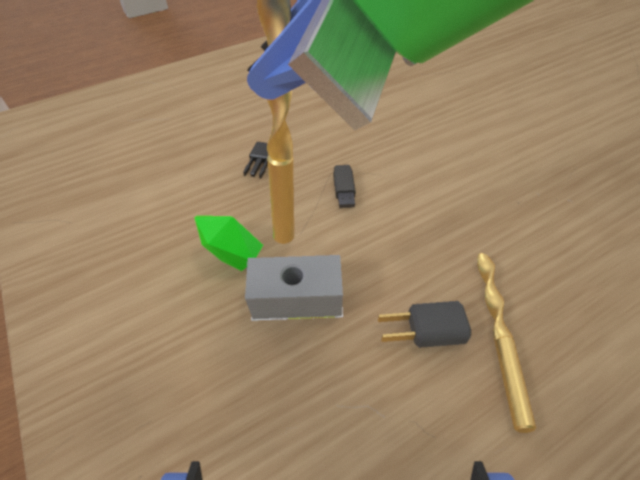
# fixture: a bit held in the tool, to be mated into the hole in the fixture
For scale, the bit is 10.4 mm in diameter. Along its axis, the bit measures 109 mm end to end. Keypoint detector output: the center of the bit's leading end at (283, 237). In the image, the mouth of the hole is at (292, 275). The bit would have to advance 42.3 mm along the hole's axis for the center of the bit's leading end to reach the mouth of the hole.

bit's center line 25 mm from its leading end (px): (282, 199)
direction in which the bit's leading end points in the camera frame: [-0.03, 0.67, 0.74]
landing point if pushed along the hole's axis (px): (290, 279)
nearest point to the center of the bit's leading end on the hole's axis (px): (286, 232)

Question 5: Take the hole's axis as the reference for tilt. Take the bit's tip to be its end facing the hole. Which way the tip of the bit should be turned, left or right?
It should be turned to the right.

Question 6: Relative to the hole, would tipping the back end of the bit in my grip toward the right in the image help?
No

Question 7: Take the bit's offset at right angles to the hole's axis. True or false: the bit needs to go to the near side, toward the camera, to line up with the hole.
False

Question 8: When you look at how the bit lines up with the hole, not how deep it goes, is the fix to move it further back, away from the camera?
Yes

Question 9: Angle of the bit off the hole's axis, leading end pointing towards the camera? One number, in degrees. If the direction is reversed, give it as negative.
7.1

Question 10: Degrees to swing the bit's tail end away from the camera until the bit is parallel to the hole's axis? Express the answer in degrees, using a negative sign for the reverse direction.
-7.1

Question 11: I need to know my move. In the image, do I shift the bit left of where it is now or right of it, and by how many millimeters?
Right of it, 1.4 mm

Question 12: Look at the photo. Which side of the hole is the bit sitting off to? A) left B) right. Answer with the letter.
A
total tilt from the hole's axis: 8.4°
